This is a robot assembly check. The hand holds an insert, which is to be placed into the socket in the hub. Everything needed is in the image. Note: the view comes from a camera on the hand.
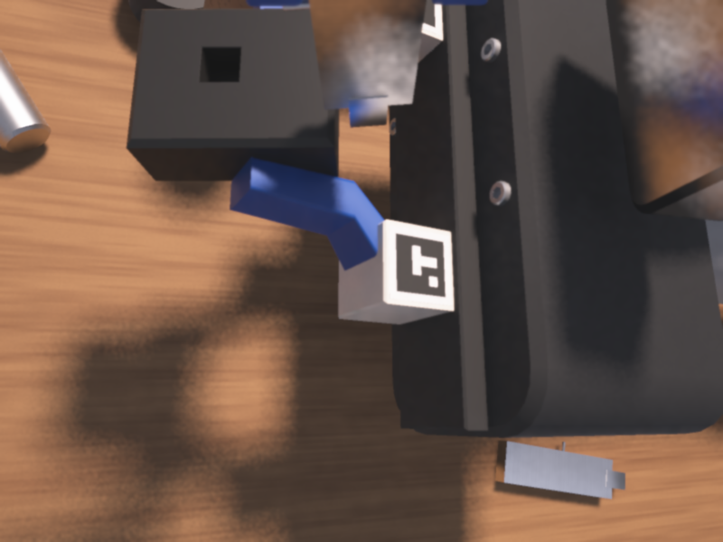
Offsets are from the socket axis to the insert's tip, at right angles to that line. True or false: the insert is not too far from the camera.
True
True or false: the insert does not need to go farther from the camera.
False
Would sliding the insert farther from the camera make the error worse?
No
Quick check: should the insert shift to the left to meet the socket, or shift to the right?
It should shift to the left.
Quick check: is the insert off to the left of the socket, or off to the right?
It's off to the right.
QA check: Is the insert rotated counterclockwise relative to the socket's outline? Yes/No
Yes
